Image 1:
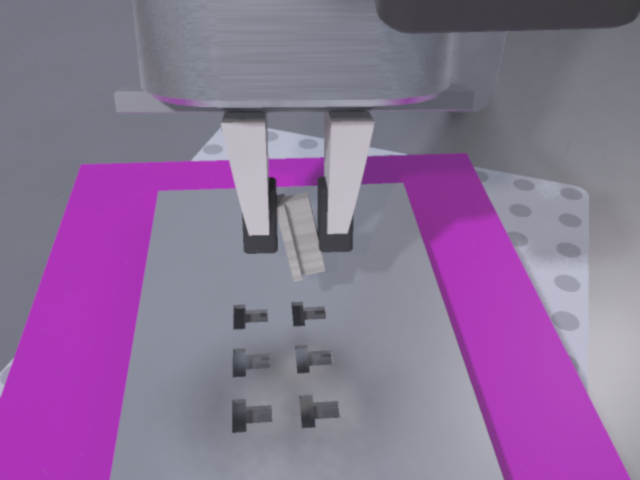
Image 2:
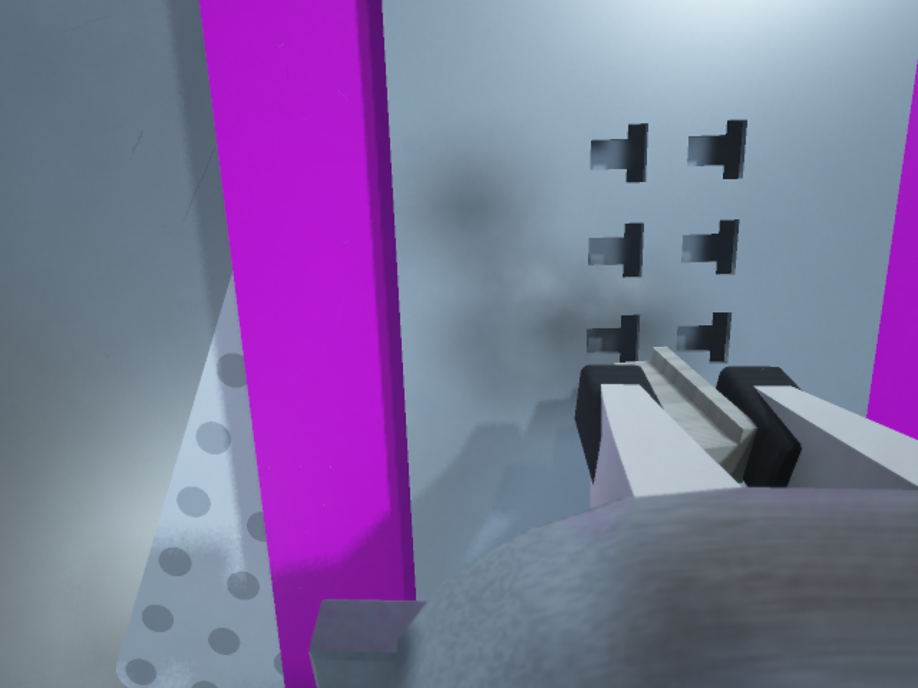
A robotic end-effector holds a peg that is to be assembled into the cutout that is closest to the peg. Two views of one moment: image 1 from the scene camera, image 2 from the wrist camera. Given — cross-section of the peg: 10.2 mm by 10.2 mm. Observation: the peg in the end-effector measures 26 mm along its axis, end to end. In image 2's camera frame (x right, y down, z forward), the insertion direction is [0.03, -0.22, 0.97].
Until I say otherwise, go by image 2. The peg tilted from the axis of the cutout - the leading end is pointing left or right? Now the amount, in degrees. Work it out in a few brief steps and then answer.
Leading end at [636, 371]
20 mm back along its center line: [697, 435]
If it were straight, that would be at [675, 409]
The difference has a component of 27.4 px right
At about 6.54 px/mm, that's 27.4 / 6.54 = 4.2 mm
Its tail end leans asin(4.2 / 20) = 12° that way, so its leading end points left
So: 12° left
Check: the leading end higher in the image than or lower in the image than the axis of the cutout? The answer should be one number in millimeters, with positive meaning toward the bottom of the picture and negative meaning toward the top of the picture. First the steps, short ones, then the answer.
Leading end at [636, 371], cutout at [612, 341]
Gap along the axis ≈ 17.5 mm
Pushed straight in, it lands at [612, 349]
Its miss has a component of 8.0 px toward the bottom of the picture
Scale that way ≈ 4.41 px/mm
Offset = 8.0 / 4.41 = 1.8 mm
So: 1.8
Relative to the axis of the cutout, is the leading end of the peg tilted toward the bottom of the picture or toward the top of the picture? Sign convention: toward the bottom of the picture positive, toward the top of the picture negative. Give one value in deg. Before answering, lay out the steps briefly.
Leading end at [636, 371]
20 mm back along its center line: [697, 435]
If it were straight, that would be at [675, 409]
The difference has a component of 28.3 px toward the bottom of the picture
At about 6.1 px/mm, that's 28.3 / 6.1 = 4.6 mm
Its tail end leans asin(4.6 / 20) = 13° that way, so its leading end points toward the top of the picture
So: -13
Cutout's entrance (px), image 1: [309, 313]
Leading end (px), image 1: [309, 270]
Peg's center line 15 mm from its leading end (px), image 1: [299, 229]
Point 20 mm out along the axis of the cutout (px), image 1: [310, 268]
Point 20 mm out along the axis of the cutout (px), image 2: [640, 366]
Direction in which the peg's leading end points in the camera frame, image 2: [-0.18, -0.44, 0.88]
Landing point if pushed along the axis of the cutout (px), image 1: [308, 309]
